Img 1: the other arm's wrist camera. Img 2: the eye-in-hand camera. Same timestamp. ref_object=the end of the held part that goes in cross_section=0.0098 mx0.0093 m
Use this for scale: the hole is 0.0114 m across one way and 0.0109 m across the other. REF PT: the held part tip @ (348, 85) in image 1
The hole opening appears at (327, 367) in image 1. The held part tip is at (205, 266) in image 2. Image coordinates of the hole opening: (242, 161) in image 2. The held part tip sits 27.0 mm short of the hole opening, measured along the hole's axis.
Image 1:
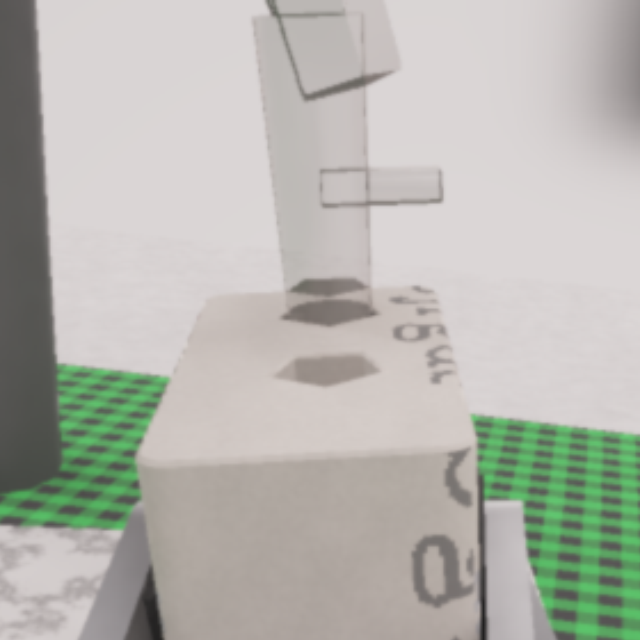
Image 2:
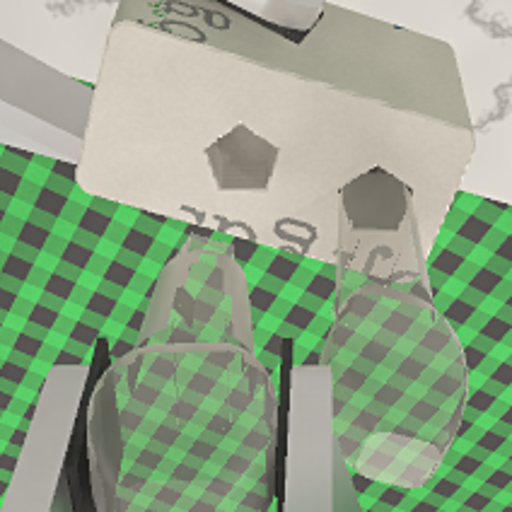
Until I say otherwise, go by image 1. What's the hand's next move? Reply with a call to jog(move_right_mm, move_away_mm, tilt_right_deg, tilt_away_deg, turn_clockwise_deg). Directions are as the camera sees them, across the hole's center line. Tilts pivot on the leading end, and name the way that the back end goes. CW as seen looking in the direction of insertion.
jog(-3.9, 3.0, 14, 1, 19)
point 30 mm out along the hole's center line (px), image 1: (302, 48)
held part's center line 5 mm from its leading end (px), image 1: (330, 26)
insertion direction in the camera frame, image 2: [-0.01, -0.61, 0.79]
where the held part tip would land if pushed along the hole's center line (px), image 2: (217, 177)
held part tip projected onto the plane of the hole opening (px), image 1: (366, 374)
